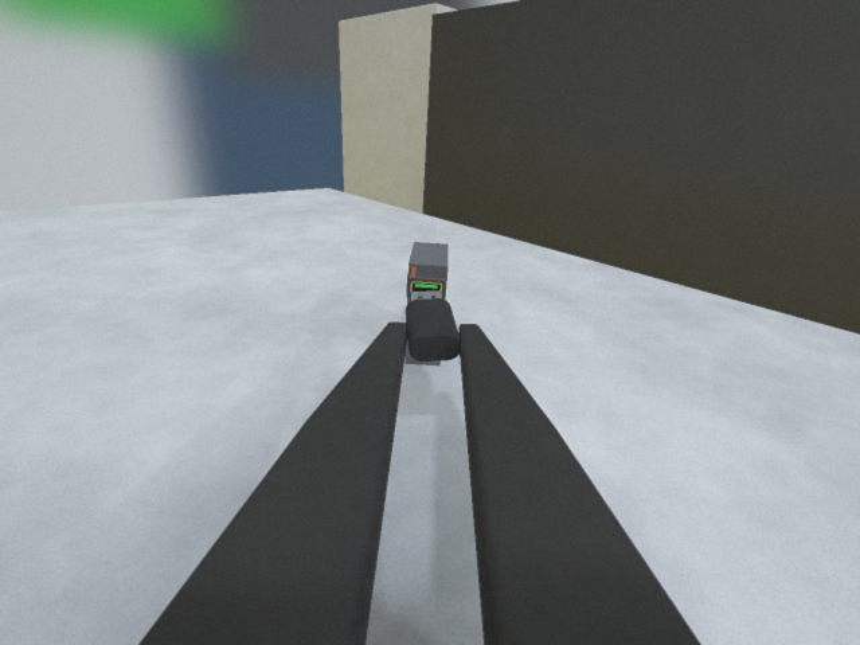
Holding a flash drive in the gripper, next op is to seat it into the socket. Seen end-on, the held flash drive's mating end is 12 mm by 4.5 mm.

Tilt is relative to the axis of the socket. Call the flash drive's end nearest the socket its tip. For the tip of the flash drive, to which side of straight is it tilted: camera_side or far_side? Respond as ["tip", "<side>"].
["tip", "camera_side"]
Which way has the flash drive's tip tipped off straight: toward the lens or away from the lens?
Toward the lens, by 3°.
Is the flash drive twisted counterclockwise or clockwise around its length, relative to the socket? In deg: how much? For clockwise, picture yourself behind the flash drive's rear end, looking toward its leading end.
counterclockwise, 2°
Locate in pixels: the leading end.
[425, 295]
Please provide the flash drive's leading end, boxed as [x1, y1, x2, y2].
[411, 290, 440, 300]
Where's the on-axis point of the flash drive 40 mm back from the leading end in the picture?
[435, 348]
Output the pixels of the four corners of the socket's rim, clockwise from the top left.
[412, 282], [440, 284], [440, 294], [411, 292]
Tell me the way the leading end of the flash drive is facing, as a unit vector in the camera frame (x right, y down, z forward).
[-0.09, -0.49, 0.87]
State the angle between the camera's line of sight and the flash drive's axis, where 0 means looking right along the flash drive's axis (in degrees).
27°
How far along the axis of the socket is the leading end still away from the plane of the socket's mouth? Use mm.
8.0 mm
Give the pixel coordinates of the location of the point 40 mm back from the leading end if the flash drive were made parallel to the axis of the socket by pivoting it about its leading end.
[420, 342]
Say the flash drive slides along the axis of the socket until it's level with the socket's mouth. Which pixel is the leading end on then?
[426, 288]
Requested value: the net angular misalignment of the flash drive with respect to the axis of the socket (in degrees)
8°
